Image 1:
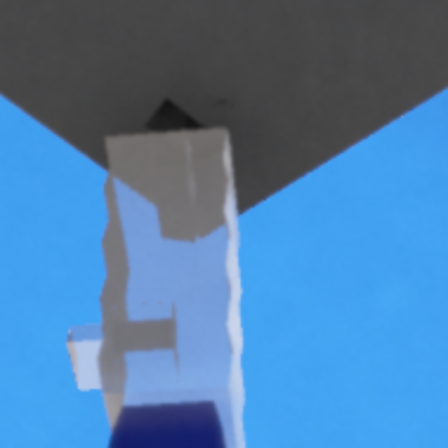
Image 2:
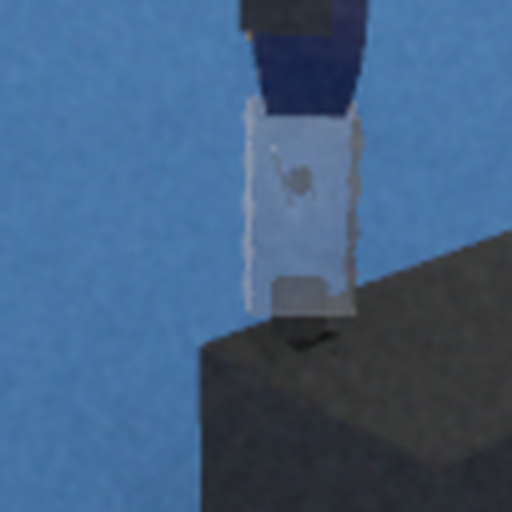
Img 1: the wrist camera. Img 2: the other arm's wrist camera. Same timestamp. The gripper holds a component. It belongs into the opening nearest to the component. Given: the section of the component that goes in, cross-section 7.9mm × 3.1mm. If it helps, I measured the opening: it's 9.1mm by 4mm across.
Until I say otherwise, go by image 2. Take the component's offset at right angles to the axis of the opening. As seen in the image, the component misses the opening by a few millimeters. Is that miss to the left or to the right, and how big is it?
To the left, 1.8 mm
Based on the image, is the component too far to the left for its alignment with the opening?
Yes
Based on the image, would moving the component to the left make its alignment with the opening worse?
Yes
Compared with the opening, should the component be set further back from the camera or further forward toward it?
Further forward
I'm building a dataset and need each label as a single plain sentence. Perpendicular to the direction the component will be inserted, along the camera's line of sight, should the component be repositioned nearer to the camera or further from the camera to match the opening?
It should be repositioned nearer to the camera.
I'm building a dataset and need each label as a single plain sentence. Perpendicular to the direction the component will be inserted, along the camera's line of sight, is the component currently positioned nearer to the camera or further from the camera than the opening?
It is positioned further from the camera.
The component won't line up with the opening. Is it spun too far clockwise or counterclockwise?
It's spun 37° too far clockwise.
